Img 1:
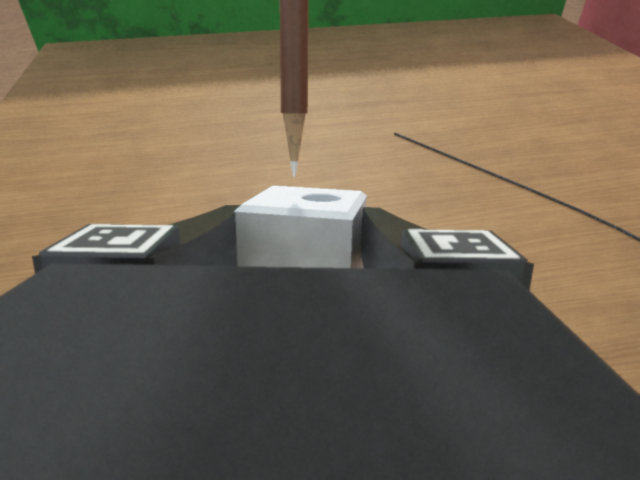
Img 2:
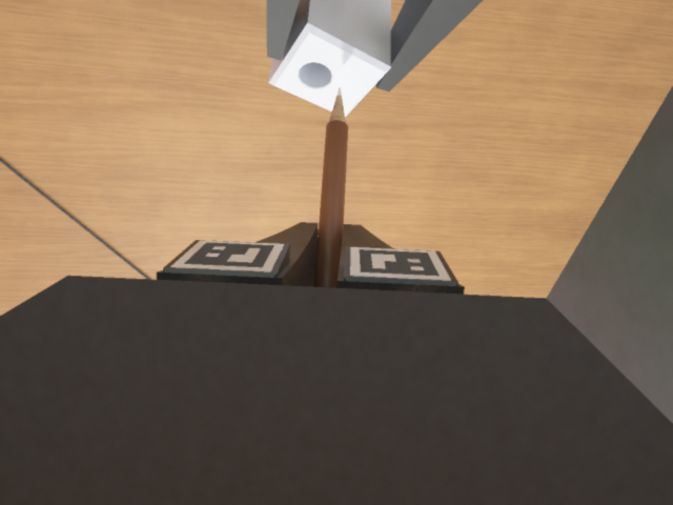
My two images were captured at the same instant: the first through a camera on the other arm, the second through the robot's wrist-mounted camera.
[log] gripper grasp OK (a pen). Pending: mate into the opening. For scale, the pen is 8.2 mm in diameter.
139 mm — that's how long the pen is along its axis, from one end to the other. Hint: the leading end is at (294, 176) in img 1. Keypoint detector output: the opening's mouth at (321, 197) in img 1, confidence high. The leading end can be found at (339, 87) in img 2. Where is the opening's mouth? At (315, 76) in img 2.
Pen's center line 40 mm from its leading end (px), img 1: (294, 39)
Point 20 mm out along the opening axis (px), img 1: (322, 135)
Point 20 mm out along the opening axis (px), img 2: (311, 115)
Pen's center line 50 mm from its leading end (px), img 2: (332, 199)
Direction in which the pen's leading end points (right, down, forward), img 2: [0.05, -0.90, 0.43]
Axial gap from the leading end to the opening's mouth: 7.8 mm
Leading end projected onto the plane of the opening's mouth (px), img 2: (340, 72)
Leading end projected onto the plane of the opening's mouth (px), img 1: (294, 200)
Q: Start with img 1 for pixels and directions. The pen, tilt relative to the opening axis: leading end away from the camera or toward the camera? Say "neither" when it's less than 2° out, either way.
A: neither
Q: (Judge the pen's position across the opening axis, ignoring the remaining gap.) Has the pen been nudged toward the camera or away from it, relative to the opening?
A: Toward it
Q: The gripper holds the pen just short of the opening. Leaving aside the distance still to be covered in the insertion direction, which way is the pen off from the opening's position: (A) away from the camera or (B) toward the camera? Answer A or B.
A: B
